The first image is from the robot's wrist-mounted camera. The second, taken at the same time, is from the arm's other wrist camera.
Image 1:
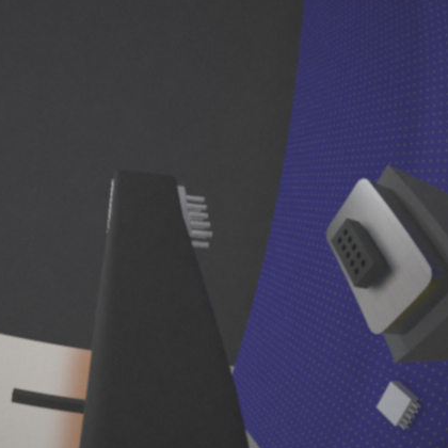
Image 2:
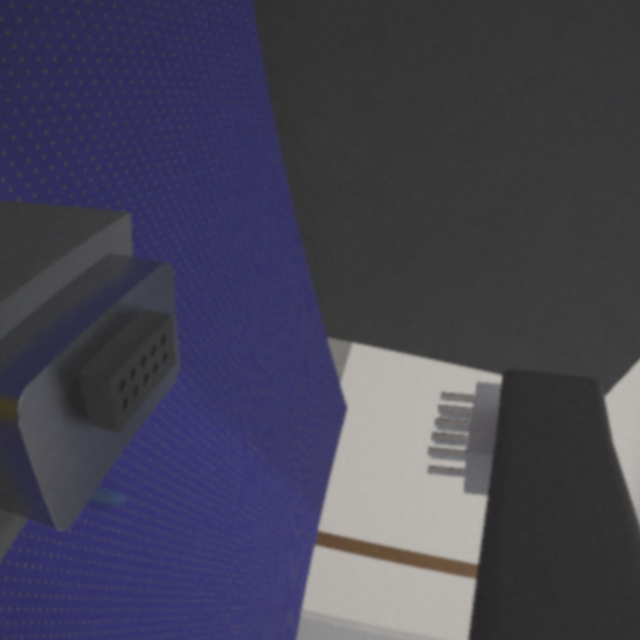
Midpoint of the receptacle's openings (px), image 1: (350, 251)
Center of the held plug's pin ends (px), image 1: (205, 221)
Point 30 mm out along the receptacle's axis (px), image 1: (300, 239)
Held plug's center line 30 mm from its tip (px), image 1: (125, 213)
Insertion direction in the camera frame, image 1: [0.96, 0.20, 0.18]
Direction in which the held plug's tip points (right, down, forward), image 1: [0.99, 0.10, 0.08]
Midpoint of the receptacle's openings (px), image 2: (145, 370)
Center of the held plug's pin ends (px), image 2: (434, 431)
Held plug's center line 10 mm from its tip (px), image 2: (479, 435)
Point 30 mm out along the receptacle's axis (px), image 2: (254, 394)
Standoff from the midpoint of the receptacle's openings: 73 mm
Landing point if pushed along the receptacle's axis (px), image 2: (144, 368)
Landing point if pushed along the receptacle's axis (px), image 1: (349, 253)
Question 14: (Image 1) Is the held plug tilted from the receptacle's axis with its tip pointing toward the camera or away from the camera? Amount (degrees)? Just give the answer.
Toward, 5°
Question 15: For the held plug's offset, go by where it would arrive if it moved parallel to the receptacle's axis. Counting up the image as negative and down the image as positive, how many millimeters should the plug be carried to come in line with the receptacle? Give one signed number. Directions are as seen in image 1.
-1 mm
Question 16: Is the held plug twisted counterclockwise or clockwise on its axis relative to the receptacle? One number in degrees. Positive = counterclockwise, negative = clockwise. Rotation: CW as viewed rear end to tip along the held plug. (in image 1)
0
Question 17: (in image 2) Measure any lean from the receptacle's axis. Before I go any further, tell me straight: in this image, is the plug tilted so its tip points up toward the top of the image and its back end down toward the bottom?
No
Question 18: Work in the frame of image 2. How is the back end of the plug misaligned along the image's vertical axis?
Tilted up
